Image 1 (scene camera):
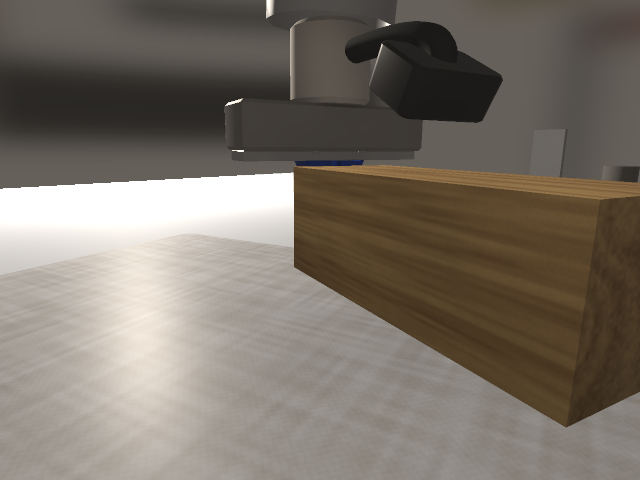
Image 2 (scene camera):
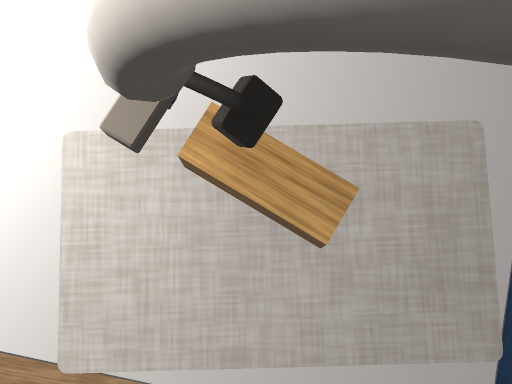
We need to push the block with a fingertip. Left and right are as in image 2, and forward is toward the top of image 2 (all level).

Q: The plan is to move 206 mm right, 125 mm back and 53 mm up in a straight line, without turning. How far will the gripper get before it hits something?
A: About 36 mm
